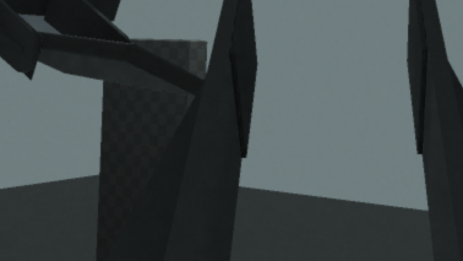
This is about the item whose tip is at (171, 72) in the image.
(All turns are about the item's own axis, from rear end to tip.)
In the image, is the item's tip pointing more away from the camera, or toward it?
toward

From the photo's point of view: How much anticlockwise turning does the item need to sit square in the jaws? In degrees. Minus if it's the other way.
20
